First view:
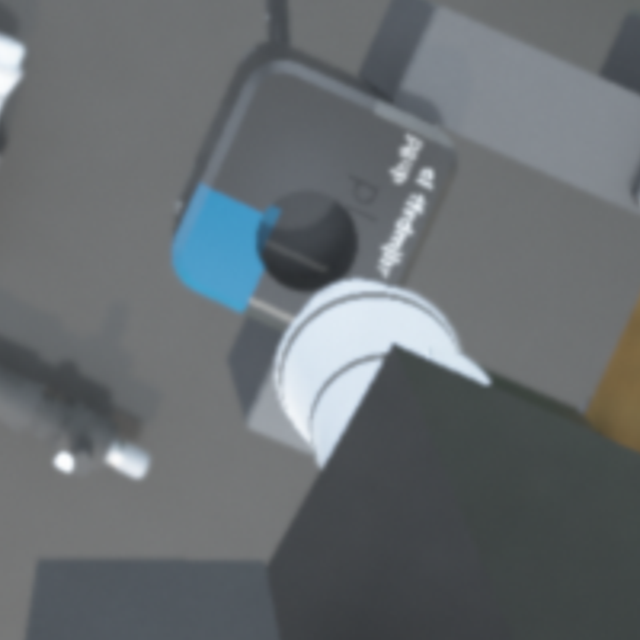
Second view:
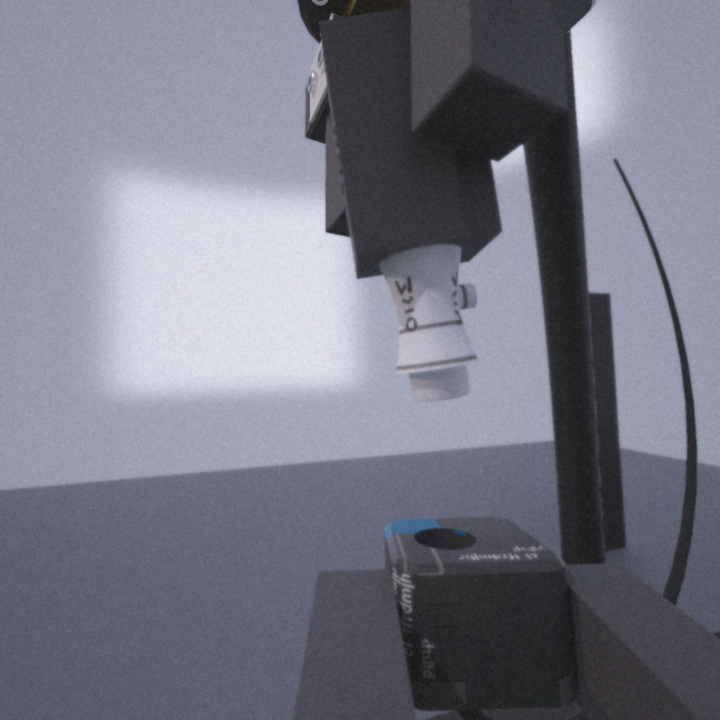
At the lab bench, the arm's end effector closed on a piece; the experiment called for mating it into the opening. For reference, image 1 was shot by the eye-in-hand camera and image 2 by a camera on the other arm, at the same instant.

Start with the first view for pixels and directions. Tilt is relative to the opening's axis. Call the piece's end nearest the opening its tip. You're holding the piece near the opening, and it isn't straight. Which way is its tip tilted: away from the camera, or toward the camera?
toward
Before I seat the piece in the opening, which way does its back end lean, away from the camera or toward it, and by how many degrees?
Away from the camera, by 11 degrees.
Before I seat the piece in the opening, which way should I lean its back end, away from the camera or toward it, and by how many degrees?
Toward the camera, by 11 degrees.
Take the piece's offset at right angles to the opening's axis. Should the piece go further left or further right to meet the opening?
left
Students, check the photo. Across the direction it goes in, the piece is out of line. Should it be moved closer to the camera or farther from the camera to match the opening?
Closer
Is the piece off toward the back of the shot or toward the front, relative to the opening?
Toward the back
